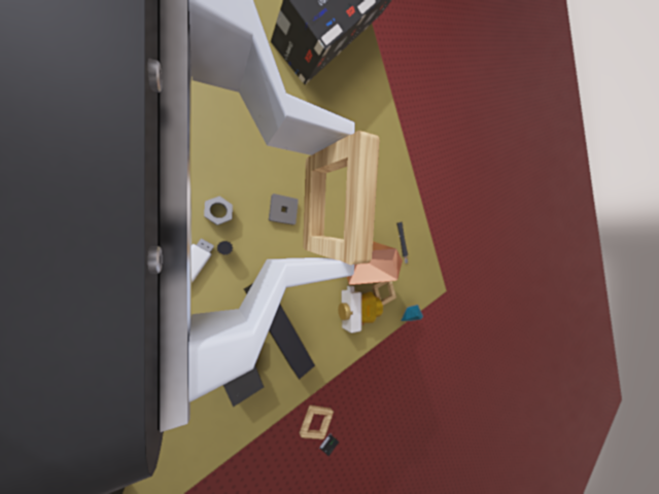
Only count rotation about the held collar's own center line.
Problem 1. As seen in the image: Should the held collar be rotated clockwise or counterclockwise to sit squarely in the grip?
counterclockwise

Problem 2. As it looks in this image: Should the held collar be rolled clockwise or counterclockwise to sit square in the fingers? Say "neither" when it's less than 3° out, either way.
counterclockwise
